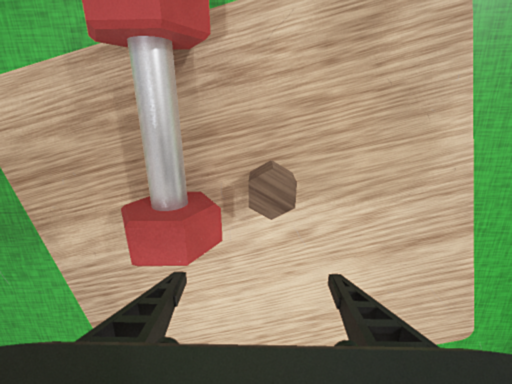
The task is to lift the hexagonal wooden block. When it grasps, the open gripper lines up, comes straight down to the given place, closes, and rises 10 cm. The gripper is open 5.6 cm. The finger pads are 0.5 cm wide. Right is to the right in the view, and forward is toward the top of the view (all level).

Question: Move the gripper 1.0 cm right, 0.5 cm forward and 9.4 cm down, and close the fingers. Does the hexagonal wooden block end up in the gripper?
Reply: Yes.

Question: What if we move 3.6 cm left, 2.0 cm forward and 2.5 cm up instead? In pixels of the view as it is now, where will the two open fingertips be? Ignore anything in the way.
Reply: [34, 269] and [228, 272]

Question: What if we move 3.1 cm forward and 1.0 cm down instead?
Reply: [186, 195] and [328, 197]

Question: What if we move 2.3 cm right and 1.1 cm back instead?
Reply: [244, 299] and [381, 301]

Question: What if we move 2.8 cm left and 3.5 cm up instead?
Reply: [53, 354] and [255, 357]
